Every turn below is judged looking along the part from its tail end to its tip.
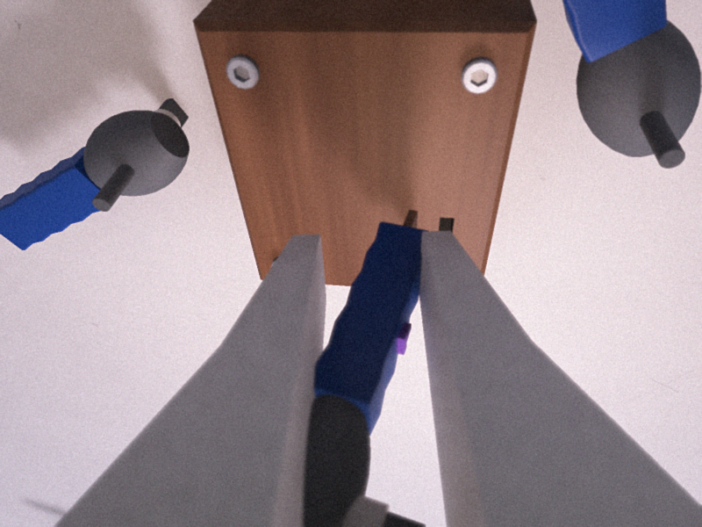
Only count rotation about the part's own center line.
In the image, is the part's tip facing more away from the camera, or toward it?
away
